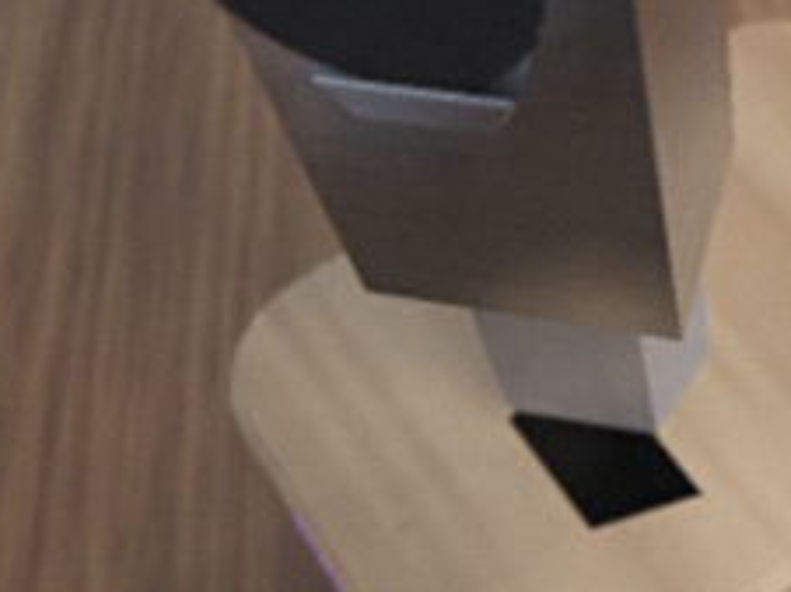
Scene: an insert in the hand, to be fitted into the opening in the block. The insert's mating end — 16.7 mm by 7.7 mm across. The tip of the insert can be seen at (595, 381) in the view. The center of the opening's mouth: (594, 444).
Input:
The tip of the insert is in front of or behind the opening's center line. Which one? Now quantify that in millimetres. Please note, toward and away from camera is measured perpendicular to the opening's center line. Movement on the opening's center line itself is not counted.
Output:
behind, 2 mm
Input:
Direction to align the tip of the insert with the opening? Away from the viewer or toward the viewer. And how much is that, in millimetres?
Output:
toward, 2 mm
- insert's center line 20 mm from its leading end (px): (553, 221)
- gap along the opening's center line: 7 mm
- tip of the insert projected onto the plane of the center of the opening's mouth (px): (608, 424)
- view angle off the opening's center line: 31°
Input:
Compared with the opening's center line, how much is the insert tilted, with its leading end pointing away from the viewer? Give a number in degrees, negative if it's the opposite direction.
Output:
2
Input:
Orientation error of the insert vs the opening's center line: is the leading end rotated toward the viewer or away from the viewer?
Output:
away
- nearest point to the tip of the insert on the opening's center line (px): (581, 402)
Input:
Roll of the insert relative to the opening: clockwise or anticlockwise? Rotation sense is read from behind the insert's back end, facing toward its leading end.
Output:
anticlockwise
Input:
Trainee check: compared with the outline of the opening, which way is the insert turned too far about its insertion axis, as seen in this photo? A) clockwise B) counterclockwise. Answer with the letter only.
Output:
B
